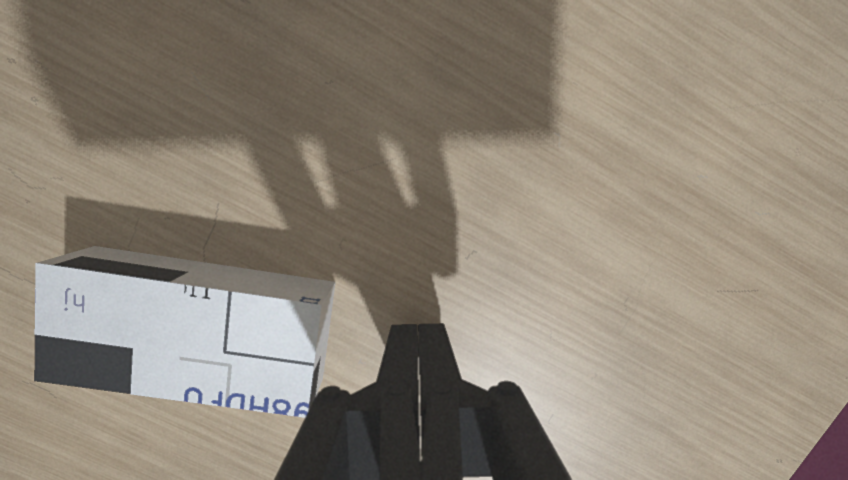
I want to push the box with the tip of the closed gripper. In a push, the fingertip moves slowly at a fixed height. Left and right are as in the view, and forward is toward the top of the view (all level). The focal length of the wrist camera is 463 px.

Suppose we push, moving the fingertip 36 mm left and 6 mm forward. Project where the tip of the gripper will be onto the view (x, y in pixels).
(309, 333)

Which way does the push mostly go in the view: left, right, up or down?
left

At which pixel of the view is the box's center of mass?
(195, 328)

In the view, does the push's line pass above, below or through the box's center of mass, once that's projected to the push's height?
Through it

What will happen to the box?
It slides along with almost no turn.
